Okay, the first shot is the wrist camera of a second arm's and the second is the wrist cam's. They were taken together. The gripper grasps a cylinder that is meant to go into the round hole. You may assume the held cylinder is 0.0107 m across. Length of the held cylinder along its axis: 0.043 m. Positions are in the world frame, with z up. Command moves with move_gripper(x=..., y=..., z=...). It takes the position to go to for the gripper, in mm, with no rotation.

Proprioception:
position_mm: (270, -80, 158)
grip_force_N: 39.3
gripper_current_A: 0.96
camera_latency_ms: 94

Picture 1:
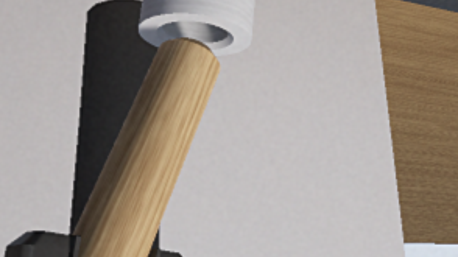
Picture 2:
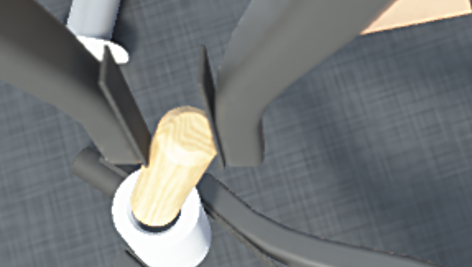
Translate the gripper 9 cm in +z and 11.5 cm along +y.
move_gripper(x=270, y=35, z=248)

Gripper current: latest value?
0.96 A
